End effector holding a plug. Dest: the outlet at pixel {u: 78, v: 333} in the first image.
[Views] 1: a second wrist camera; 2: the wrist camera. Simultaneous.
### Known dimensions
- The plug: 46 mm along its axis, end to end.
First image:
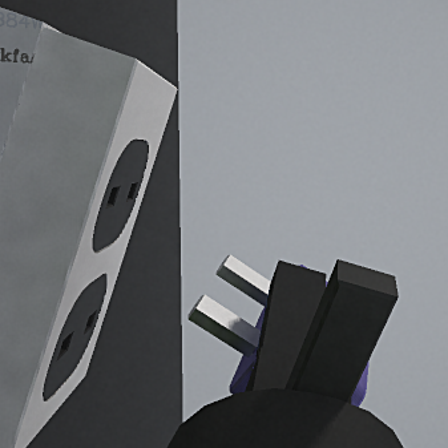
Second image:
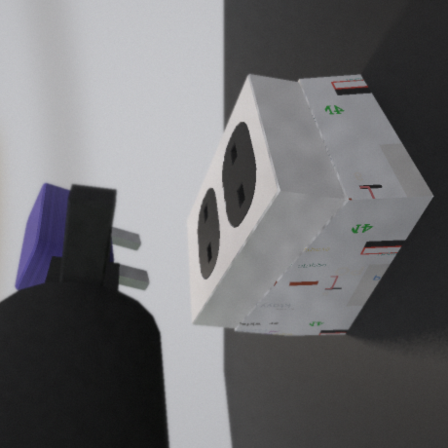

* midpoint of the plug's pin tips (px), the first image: (209, 283)
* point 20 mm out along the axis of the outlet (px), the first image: (146, 349)
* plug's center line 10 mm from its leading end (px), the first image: (240, 303)
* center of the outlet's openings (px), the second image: (237, 173)
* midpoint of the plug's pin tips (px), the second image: (142, 260)
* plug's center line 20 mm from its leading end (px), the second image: (96, 248)
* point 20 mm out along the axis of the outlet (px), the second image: (188, 166)
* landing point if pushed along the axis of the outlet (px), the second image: (220, 268)
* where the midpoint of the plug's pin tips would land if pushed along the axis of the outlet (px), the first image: (82, 248)
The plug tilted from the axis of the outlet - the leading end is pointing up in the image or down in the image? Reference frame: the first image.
up
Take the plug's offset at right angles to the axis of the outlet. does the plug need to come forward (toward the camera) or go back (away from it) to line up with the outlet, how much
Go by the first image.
back, 33.8 mm
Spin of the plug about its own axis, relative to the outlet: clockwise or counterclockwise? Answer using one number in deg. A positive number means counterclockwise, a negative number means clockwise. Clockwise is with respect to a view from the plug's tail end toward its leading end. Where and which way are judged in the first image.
21
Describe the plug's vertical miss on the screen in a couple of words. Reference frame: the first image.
Too far up
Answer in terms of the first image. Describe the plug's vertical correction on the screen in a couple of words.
Move it down
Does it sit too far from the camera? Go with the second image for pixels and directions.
Yes.
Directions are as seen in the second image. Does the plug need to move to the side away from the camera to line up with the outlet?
No
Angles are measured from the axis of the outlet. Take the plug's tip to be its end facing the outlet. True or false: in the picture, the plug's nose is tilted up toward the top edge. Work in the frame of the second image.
False
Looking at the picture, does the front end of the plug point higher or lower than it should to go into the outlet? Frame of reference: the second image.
lower
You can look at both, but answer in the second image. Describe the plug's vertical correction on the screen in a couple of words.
Move it up
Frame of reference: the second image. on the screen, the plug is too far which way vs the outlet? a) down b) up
a
